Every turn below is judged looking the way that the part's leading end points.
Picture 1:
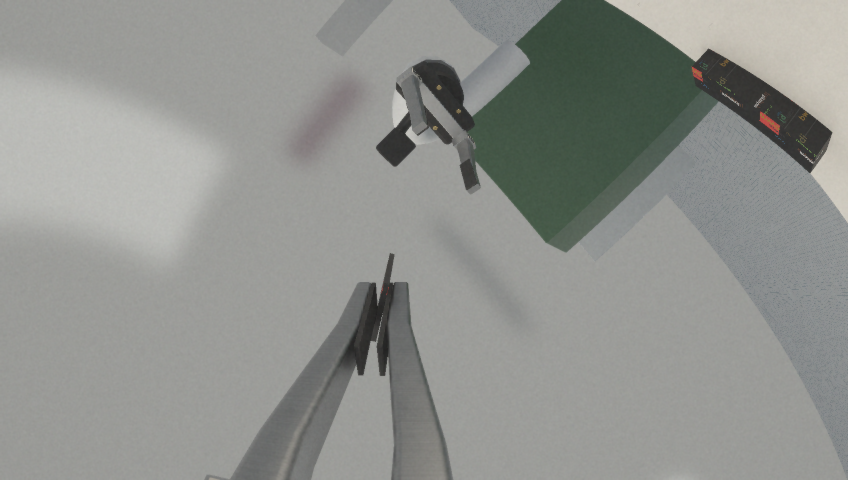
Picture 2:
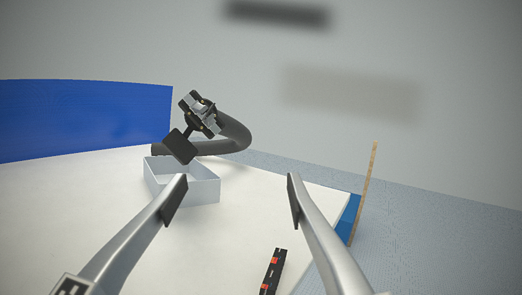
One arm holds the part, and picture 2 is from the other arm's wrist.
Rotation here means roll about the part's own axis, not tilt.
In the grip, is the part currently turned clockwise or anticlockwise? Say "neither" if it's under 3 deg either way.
clockwise
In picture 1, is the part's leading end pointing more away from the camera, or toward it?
away
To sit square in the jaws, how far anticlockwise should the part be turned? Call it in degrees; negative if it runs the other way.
+15.2
